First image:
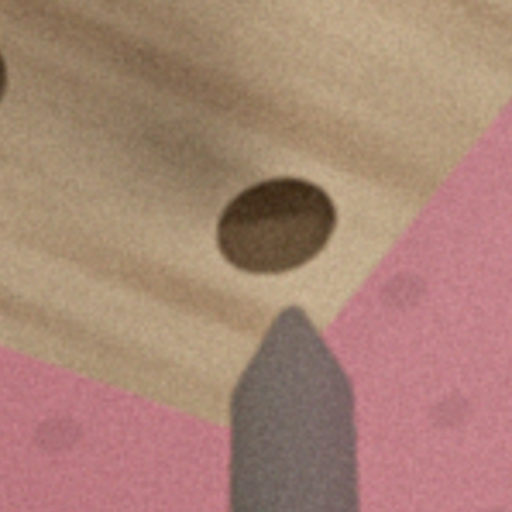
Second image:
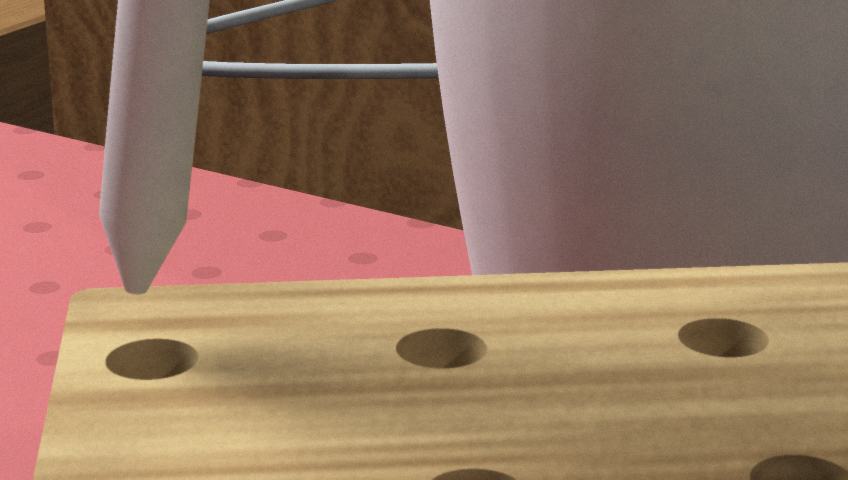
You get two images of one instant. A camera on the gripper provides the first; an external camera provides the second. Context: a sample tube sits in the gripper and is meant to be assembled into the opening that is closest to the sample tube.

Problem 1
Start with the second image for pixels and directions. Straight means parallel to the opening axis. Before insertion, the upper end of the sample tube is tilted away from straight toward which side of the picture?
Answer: Right
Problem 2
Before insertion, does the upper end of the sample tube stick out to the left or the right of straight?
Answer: right
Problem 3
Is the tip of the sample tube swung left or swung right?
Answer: It's swung left.
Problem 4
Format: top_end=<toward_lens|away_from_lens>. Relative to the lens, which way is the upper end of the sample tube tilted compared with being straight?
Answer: top_end=away_from_lens
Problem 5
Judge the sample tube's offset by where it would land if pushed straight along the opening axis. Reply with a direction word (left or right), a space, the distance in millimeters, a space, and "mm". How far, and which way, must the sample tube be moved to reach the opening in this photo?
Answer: right 1 mm
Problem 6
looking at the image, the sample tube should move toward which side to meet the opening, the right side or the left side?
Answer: the right side
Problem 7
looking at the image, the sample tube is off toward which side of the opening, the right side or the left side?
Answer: the left side
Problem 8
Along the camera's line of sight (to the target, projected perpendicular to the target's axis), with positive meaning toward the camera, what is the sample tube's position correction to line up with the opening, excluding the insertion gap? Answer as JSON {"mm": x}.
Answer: {"mm": 2}
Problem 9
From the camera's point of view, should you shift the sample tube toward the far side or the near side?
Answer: The near side
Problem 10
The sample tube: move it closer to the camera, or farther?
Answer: Closer
